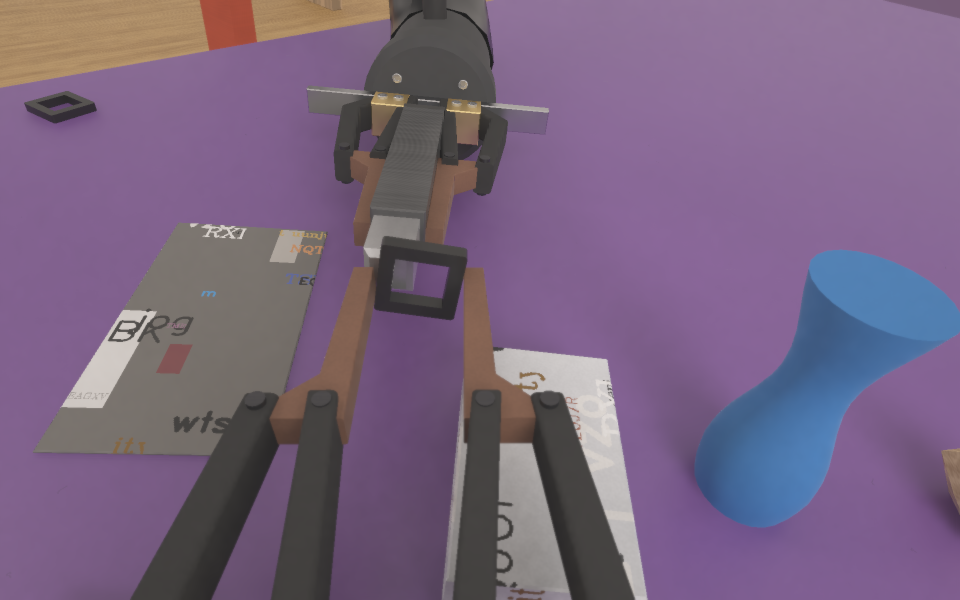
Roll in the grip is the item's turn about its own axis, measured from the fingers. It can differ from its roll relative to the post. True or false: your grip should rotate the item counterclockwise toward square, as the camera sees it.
True
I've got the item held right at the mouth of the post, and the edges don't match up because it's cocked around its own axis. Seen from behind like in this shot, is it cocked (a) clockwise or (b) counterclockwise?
a
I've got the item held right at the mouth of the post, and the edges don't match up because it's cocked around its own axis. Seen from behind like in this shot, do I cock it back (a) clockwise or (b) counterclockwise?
b
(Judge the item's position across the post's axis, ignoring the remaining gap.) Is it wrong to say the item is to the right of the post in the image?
No
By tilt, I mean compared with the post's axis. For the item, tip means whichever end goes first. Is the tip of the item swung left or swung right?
It's swung left.
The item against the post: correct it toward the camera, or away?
away
